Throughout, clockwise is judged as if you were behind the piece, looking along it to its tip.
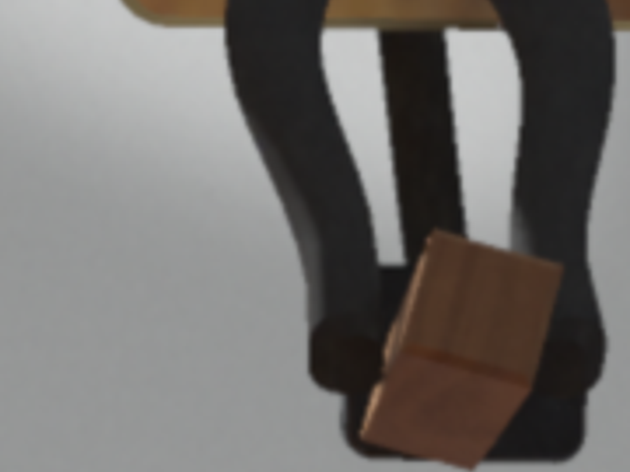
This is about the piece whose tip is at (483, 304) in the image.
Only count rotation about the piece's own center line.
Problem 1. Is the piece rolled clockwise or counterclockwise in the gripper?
Counterclockwise
